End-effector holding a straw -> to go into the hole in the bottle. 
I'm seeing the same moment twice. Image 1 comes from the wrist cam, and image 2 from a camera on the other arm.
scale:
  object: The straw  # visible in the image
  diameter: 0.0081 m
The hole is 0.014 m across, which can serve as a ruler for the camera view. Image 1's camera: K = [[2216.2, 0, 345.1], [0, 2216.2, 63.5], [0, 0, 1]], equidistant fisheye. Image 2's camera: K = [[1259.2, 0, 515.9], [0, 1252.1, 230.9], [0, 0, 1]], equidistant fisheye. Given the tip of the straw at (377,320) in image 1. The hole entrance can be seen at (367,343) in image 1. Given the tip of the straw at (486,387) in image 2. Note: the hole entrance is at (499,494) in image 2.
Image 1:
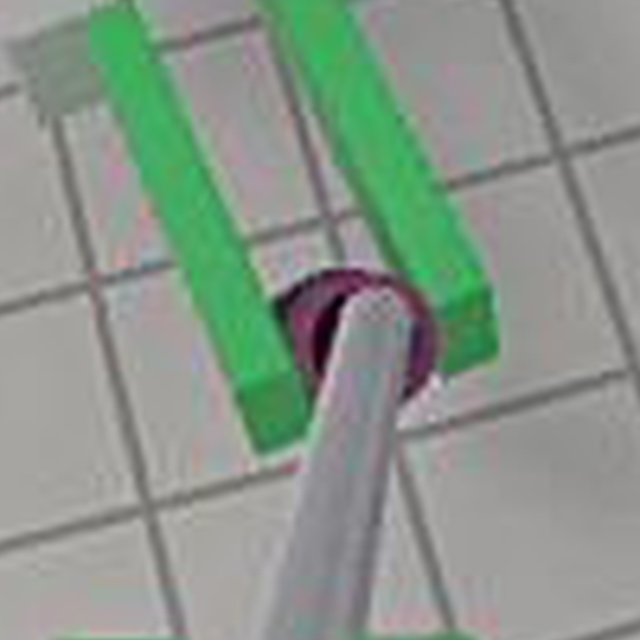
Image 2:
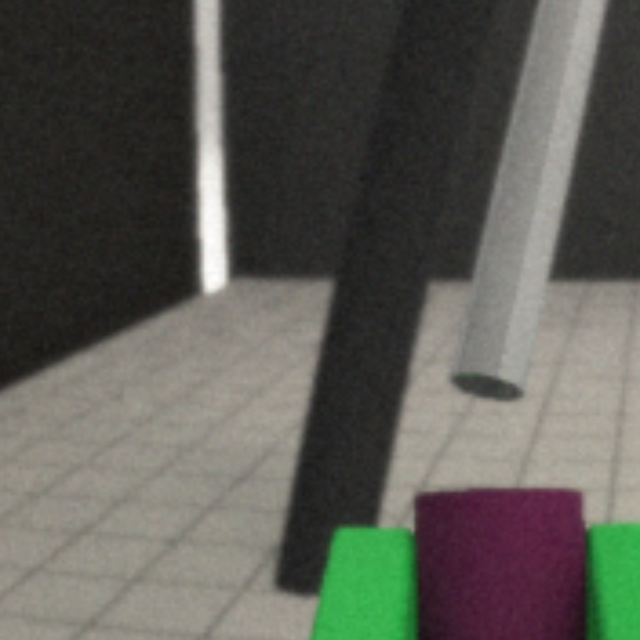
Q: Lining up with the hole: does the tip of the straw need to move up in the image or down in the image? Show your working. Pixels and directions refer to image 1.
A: Tip at (377,320), hole at (367,343)
Gap along the axis ≈ 11.3 mm
Pushed straight in, it lands at (368,321)
Its miss has a component of 22.4 px up in the image
Scale that way ≈ 8.12 px/mm
Offset = 22.4 / 8.12 = 2.8 mm
Answer: down
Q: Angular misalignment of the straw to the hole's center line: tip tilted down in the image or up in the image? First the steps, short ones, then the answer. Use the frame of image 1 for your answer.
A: Tip at (377,320)
50 mm back along its center line: (352,434)
If it were straight, that would be at (428,312)
The difference has a component of 122.2 px down in the image
At about 10.42 px/mm, that's 122.2 / 10.42 = 11.7 mm
Its tail end leans asin(11.7 / 50) = 14° that way, so its tip points up in the image
Answer: up
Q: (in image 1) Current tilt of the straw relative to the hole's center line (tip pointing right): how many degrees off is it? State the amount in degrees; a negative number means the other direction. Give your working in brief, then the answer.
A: Tip at (377,320)
50 mm back along its center line: (352,434)
If it were straight, that would be at (428,312)
The difference has a component of 73.7 px left
At about 10.4 px/mm, that's 73.7 / 10.4 = 7.1 mm
Its tail end leans asin(7.1 / 50) = 8° that way, so its tip points right
Answer: 8
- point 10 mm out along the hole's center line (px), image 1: (375,343)
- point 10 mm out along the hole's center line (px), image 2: (497,402)
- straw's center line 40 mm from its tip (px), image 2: (556,74)
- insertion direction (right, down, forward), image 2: [0.02, 0.96, -0.28]
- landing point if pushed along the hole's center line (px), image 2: (487,493)
